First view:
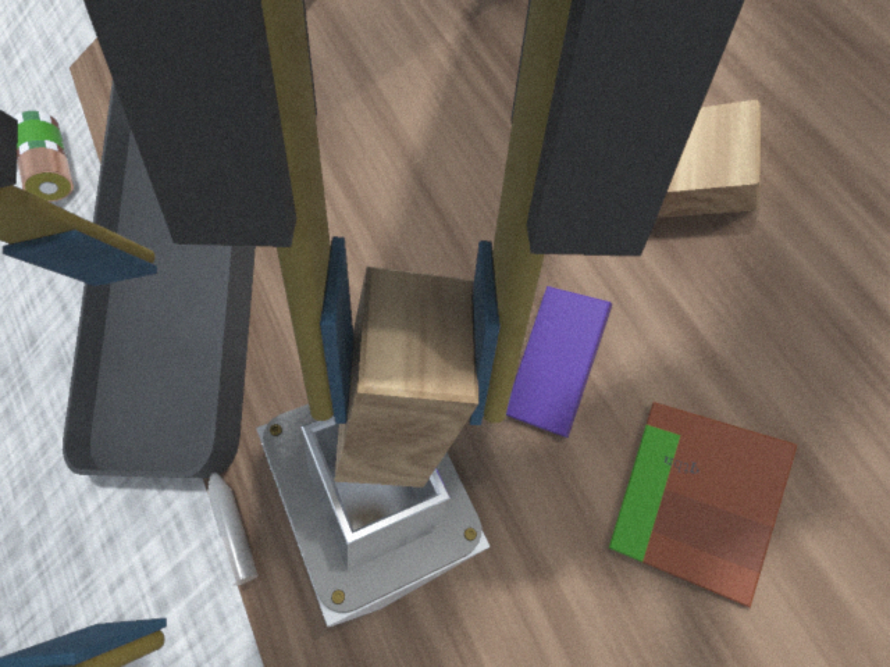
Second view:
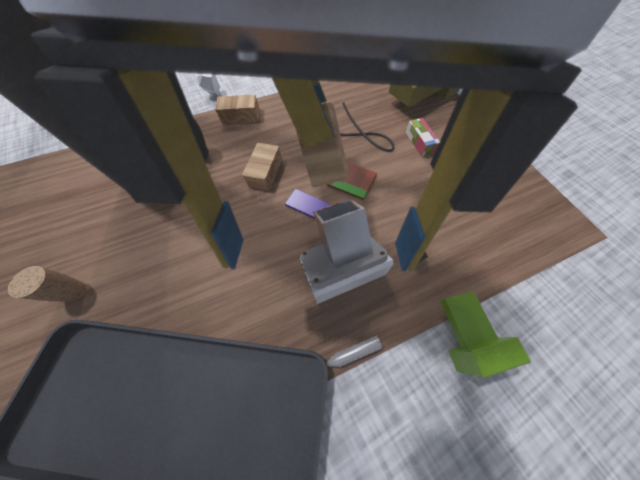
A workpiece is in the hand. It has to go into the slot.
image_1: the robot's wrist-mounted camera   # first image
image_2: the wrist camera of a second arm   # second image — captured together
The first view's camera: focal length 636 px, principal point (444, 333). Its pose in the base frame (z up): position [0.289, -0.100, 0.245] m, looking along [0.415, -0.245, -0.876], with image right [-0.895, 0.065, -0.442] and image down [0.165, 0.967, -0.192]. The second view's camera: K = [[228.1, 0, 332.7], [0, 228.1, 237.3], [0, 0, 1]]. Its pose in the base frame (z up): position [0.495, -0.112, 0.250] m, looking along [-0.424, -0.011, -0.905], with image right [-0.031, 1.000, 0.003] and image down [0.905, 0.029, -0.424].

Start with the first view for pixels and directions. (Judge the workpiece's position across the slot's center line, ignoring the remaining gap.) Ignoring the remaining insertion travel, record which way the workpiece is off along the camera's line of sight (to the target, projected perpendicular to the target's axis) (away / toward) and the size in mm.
Toward, 0.7 mm
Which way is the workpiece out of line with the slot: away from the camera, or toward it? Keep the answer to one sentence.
It is out of line toward the camera.
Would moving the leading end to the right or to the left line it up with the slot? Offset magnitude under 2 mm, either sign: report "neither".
neither
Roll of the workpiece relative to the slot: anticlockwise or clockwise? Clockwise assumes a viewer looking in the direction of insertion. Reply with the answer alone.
Clockwise
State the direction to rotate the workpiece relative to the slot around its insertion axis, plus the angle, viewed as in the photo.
counterclockwise, 25.6°
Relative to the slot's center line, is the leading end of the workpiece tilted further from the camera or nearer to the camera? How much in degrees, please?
1.4 degrees nearer
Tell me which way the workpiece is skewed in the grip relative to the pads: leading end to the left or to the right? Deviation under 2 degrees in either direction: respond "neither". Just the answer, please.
Left
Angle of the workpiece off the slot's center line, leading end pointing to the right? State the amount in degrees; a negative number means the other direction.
-5.1
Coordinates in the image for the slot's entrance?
(375, 461)
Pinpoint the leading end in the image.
(381, 433)
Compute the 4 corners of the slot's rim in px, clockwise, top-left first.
(314, 431), (394, 400), (437, 492), (353, 529)
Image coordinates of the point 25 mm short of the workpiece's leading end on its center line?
(397, 392)
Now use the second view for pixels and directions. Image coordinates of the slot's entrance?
(337, 209)
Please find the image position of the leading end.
(331, 181)
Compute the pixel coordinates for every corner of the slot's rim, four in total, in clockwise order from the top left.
(316, 211), (348, 200), (360, 208), (324, 221)
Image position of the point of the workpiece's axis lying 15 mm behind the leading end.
(326, 162)
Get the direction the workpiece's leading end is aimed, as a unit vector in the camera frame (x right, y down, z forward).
[0.24, 0.89, 0.39]
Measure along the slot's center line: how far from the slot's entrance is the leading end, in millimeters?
25.1 mm
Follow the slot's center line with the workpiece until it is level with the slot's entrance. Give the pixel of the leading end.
(338, 209)
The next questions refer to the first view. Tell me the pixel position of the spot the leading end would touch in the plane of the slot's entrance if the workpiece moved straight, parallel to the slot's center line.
(377, 463)
